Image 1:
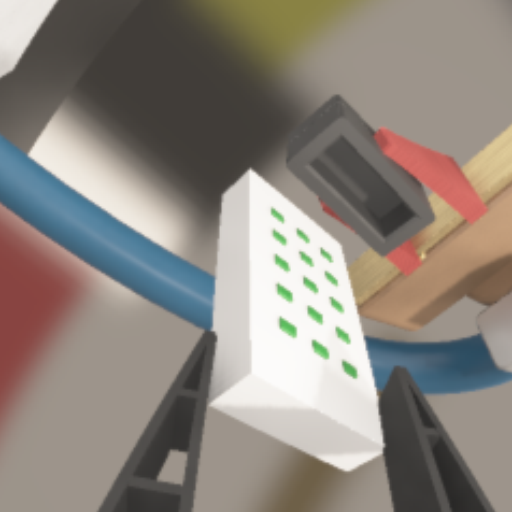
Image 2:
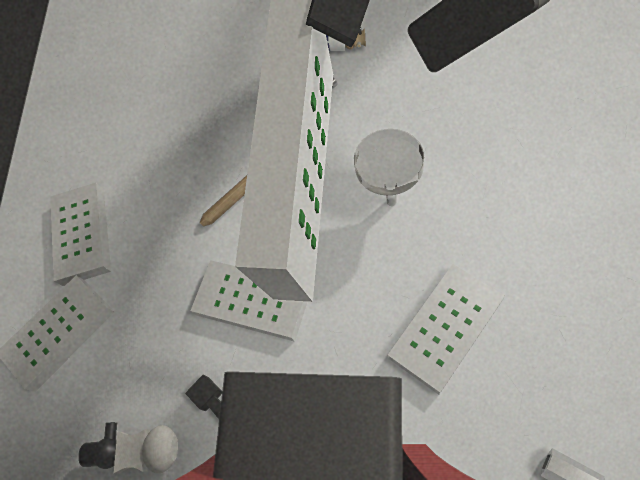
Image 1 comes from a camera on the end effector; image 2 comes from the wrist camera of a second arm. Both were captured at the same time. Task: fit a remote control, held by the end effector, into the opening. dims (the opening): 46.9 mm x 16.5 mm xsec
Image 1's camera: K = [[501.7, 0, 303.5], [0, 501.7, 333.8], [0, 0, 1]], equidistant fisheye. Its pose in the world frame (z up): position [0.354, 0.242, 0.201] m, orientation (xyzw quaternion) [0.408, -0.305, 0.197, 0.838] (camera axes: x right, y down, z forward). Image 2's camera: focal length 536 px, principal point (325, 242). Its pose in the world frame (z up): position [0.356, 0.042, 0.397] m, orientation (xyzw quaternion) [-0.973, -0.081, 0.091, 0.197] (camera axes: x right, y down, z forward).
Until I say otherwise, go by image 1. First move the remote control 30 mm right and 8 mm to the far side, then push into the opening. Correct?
Not yet. Tilt the remote control's back end 5 deg left, pivoting on its leading end. Then make that move, and guide it straight in.
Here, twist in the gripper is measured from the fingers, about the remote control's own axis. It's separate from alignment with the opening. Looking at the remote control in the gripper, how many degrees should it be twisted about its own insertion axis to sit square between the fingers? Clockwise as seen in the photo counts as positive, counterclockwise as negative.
-31°
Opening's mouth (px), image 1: (364, 192)
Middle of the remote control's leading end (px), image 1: (283, 220)
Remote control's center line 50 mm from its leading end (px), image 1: (294, 321)
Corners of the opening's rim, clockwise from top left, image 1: (308, 165), (340, 138), (415, 217), (385, 240)
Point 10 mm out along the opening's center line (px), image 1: (367, 204)
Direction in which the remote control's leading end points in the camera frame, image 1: [-0.09, -0.70, 0.71]
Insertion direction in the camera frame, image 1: [0.00, -0.69, 0.73]
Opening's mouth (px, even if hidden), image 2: (330, 392)
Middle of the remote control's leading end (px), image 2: (278, 286)
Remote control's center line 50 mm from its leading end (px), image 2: (296, 129)
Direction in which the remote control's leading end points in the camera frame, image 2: [-0.08, 0.96, -0.28]
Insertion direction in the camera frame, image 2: [-0.05, 0.93, -0.36]
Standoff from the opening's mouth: 31 mm
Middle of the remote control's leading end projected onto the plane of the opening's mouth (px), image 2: (269, 400)
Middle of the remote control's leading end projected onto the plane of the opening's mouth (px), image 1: (286, 180)
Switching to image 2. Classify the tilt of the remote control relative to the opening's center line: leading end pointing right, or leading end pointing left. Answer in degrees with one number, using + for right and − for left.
-2
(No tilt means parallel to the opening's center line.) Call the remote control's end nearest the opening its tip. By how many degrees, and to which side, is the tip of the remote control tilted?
2° to the left
